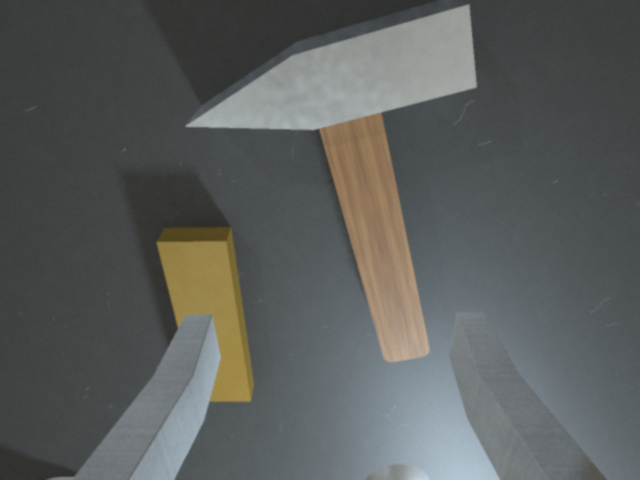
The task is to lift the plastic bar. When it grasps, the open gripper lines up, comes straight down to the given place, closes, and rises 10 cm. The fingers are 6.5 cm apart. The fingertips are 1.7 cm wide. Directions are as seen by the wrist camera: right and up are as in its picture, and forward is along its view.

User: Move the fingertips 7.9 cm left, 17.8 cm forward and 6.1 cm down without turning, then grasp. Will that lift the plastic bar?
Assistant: Yes.
